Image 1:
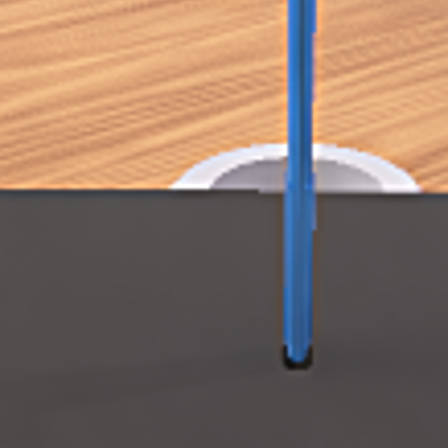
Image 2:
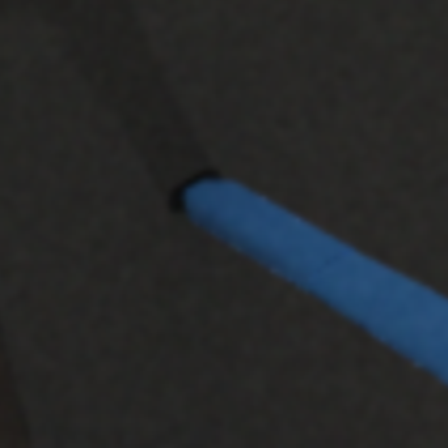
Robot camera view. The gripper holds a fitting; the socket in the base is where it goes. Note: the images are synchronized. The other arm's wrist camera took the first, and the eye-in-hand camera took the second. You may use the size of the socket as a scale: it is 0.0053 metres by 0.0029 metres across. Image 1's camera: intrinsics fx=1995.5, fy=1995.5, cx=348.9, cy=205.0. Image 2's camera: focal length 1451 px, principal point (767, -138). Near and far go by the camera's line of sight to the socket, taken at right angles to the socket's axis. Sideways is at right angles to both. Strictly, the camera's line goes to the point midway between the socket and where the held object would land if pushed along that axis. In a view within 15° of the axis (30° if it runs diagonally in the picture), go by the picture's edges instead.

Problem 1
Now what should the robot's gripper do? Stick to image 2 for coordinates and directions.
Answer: It's lined up and straight, so slide it straight in.

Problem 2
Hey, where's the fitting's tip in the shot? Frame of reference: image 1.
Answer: (297, 354)

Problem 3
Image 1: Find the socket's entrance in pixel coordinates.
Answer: (297, 356)

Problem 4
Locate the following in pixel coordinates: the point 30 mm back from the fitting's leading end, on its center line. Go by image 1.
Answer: (301, 57)

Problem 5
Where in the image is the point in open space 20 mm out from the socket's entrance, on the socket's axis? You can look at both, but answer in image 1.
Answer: (299, 162)

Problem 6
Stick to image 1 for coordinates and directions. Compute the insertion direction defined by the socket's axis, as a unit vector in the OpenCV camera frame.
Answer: [-0.02, 0.90, 0.44]

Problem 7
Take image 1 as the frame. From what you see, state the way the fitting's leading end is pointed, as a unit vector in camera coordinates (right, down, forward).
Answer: [-0.02, 0.90, 0.44]

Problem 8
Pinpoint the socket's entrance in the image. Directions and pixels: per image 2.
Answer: (195, 190)

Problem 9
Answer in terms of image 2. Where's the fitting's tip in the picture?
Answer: (196, 191)

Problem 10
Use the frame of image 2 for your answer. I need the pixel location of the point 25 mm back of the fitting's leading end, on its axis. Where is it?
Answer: (389, 305)

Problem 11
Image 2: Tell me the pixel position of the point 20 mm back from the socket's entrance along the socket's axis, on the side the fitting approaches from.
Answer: (346, 279)

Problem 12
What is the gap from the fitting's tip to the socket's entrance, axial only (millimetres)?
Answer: 0.2 mm

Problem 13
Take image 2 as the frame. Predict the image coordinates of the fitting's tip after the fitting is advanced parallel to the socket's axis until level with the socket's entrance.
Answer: (195, 190)

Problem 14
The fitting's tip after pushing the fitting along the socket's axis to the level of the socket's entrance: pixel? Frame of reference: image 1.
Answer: (297, 356)
